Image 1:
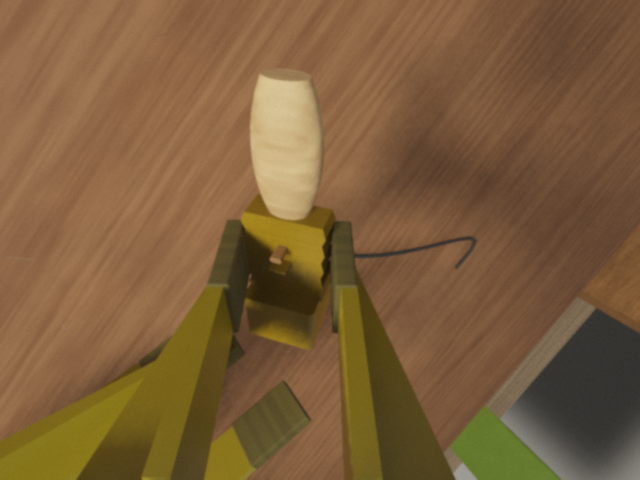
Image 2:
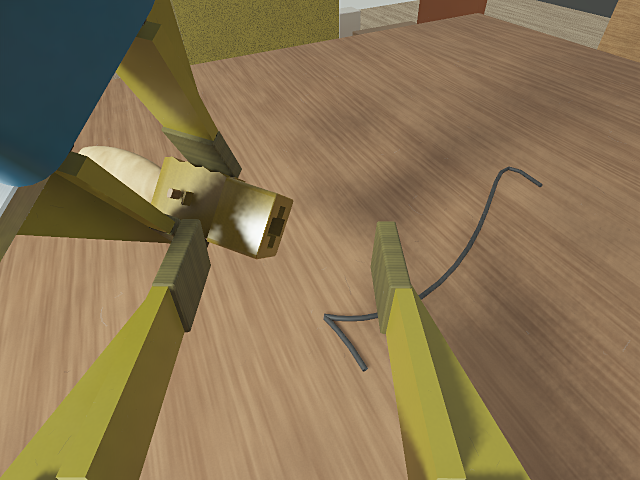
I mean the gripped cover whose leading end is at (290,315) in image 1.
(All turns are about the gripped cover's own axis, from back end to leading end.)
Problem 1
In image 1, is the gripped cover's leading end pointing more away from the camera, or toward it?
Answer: Away
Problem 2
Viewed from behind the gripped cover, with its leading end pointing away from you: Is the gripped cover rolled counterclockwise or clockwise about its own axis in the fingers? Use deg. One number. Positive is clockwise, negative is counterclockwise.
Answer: +17.4
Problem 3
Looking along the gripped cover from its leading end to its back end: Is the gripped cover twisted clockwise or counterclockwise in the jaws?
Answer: Counterclockwise
